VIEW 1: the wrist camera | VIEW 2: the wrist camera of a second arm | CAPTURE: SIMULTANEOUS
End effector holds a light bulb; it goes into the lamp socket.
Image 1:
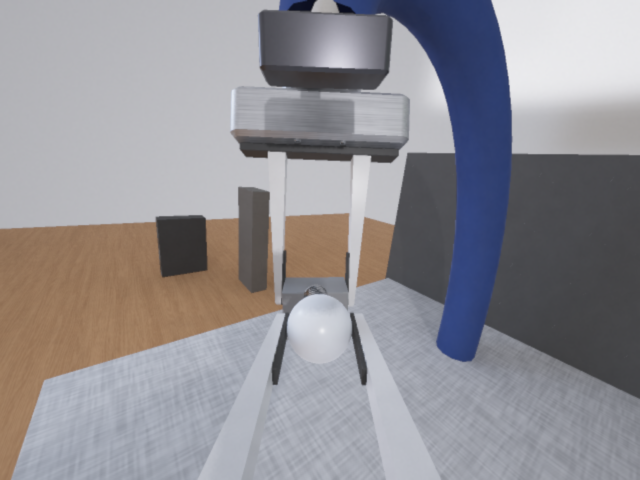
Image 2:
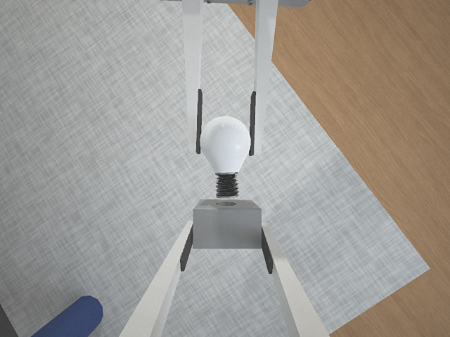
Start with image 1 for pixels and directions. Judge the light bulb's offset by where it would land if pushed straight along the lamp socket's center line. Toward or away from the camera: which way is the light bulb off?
Toward the camera
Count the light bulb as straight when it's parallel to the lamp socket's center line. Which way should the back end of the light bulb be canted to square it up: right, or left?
It should be canted left.
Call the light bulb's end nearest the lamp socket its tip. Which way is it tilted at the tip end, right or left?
left
